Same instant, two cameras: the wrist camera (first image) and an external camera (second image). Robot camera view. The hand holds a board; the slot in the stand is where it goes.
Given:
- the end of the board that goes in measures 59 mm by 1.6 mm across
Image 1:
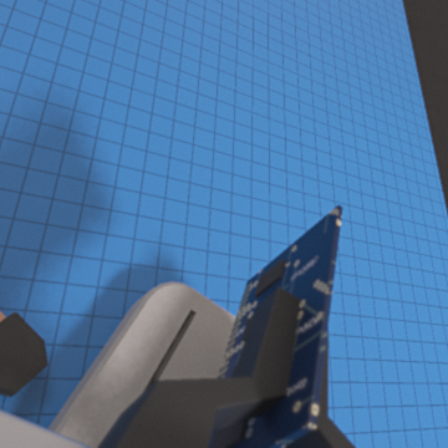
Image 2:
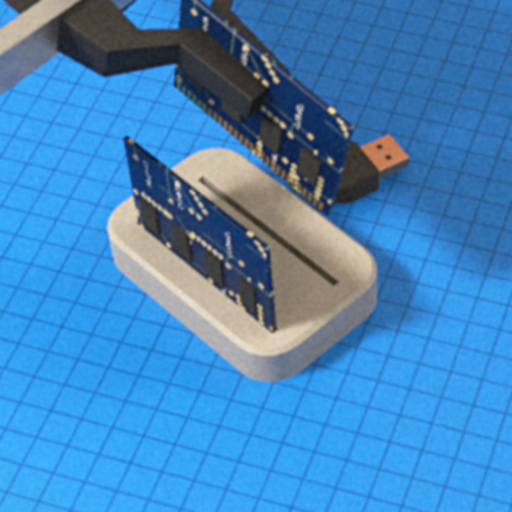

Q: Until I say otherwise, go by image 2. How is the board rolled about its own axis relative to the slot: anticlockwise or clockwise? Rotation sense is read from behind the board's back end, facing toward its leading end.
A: anticlockwise
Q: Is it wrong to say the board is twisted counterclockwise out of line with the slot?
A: No
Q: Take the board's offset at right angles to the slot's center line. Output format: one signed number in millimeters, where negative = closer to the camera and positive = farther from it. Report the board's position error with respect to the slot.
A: -5
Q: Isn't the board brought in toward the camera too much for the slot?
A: Yes
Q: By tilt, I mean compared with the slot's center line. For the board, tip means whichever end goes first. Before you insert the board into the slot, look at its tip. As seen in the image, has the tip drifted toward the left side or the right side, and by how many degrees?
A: The left side, 8.2 degrees
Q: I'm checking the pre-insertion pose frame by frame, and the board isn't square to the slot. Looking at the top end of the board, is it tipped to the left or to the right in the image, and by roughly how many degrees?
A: To the right, about 8.2°
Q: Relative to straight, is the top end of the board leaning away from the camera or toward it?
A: It leans 10.5 degrees toward the camera.
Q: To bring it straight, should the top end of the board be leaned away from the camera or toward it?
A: Lean it 10.5 degrees away from the camera.
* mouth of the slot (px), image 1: (144, 397)
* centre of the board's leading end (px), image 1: (221, 371)
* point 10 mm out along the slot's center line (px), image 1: (157, 391)
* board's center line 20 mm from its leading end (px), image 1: (268, 337)
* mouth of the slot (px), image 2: (266, 229)
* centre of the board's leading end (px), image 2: (251, 149)
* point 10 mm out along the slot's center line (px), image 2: (264, 207)
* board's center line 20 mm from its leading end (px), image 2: (258, 107)
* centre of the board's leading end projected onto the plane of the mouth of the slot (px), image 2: (259, 241)
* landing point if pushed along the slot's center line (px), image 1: (161, 398)
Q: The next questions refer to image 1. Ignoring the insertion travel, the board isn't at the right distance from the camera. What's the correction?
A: Bring it closer to the camera.
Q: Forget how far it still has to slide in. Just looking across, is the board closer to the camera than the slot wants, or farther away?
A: farther away
